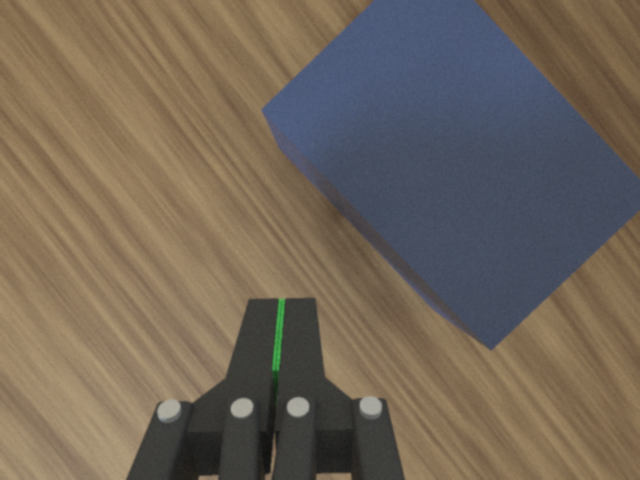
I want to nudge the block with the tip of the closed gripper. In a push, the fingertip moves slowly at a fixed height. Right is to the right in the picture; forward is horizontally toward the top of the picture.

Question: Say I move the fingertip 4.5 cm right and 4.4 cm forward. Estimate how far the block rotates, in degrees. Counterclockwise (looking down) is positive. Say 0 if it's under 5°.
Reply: 0

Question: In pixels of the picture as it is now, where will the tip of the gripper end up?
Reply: [437, 168]

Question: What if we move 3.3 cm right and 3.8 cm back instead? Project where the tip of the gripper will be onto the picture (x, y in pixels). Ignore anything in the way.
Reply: [394, 447]

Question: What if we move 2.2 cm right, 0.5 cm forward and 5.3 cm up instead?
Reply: [384, 354]

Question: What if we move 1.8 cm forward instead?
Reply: [283, 259]

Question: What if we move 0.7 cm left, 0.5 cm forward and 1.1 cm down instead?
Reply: [264, 295]

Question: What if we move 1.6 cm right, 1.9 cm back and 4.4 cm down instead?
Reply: [332, 342]

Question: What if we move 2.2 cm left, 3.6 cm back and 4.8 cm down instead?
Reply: [237, 382]
